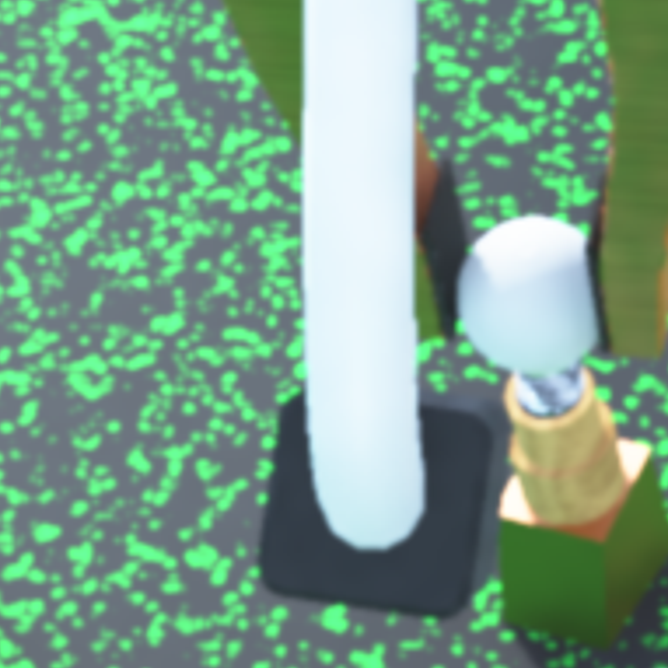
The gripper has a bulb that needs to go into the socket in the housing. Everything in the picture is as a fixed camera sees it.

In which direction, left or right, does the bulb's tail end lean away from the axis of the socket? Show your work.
Leading end at (552, 389)
30 mm back along its center line: (532, 287)
If it were straight, that would be at (525, 287)
The difference has a component of 7.3 px right
At about 5.79 px/mm, that's 7.3 / 5.79 = 1.3 mm
Its tail end leans asin(1.3 / 30) = 2° that way, so its leading end points left
=> Right
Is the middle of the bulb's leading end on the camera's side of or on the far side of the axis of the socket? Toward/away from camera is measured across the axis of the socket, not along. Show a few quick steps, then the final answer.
Leading end at (552, 389), socket at (549, 392)
Gap along the axis ≈ 6.8 mm
Pushed straight in, it lands at (557, 411)
Its miss has a component of 20.3 px towards the camera
Scale that way ≈ 4.38 px/mm
Offset = 20.3 / 4.38 = 4.6 mm
=> Camera's side
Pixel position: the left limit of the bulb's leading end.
(520, 396)
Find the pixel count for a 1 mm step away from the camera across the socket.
4.4
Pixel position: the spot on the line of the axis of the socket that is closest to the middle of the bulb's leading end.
(543, 370)
